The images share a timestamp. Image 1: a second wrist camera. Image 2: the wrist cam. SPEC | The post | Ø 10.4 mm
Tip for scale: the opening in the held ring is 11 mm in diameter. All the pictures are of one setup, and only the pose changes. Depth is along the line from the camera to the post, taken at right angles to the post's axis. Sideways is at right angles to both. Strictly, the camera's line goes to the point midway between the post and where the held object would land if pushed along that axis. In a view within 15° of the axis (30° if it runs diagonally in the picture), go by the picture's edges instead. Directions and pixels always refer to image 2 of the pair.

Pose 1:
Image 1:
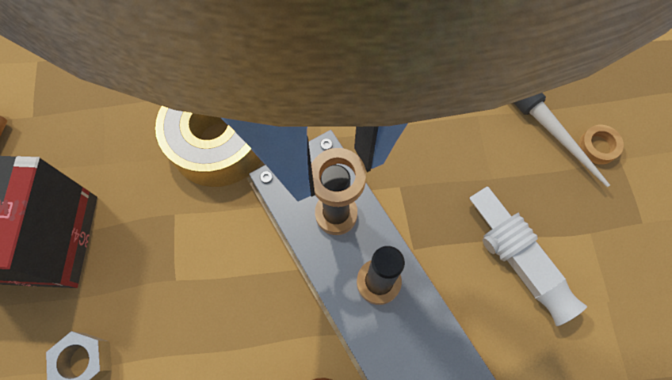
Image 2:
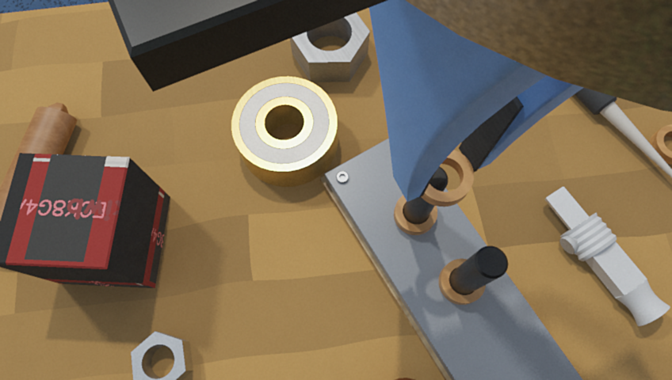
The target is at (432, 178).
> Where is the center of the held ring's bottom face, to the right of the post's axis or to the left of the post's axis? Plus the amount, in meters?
0.0029 m right
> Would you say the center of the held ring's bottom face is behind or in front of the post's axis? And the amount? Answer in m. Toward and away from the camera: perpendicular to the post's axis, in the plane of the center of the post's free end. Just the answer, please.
0.0030 m in front
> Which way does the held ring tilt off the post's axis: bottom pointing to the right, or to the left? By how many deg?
2° right

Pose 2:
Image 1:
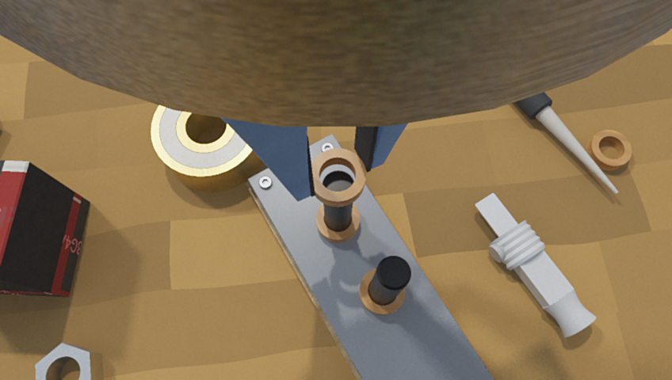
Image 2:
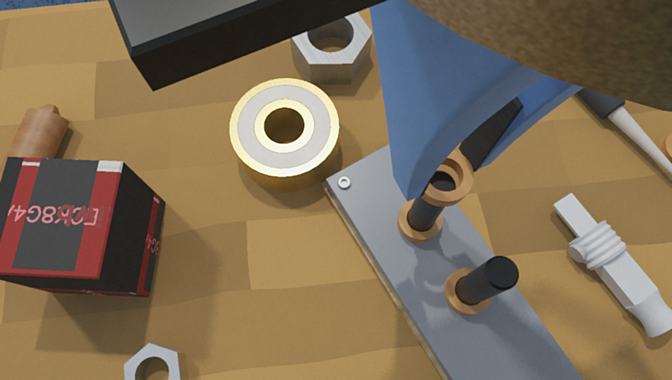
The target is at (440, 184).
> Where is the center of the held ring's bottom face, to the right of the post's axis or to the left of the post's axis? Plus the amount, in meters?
0.0003 m left
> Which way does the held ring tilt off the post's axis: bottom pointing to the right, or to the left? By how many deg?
0°

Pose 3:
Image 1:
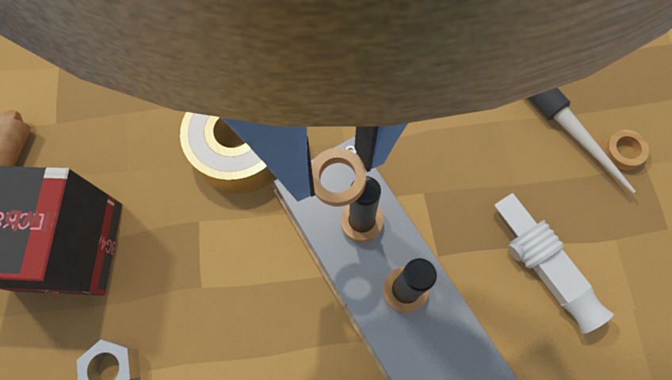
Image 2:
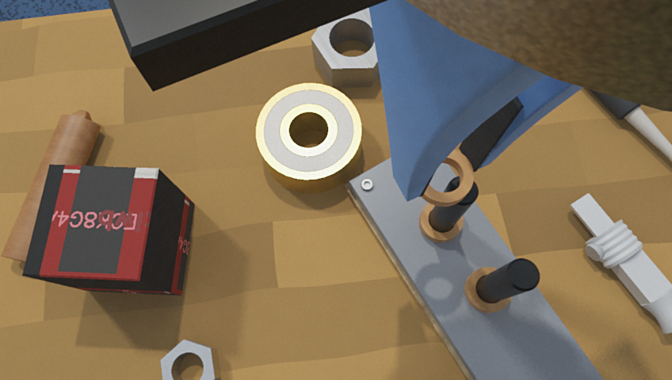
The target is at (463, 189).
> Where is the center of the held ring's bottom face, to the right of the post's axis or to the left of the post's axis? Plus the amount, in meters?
0.0088 m left
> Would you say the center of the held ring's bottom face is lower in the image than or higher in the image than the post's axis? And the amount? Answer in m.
0.0001 m lower
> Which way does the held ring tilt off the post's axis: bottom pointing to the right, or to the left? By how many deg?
3° right

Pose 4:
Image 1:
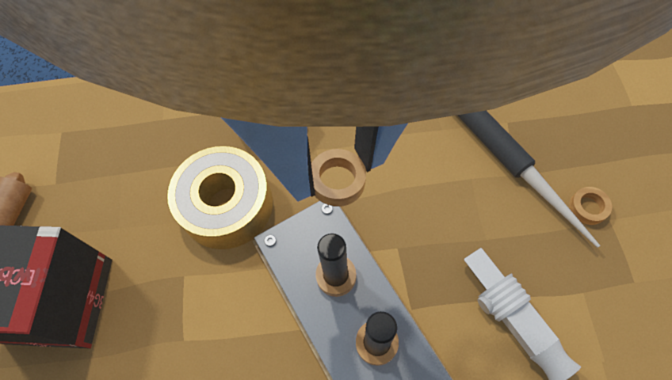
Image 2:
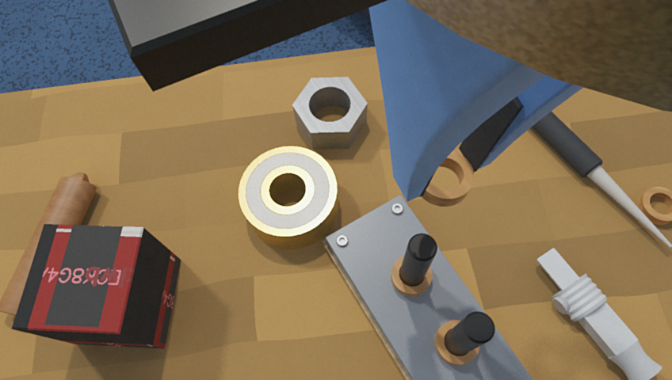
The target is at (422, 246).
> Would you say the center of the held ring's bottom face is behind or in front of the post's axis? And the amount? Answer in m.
0.0117 m behind
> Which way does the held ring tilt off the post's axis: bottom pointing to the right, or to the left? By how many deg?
1° left
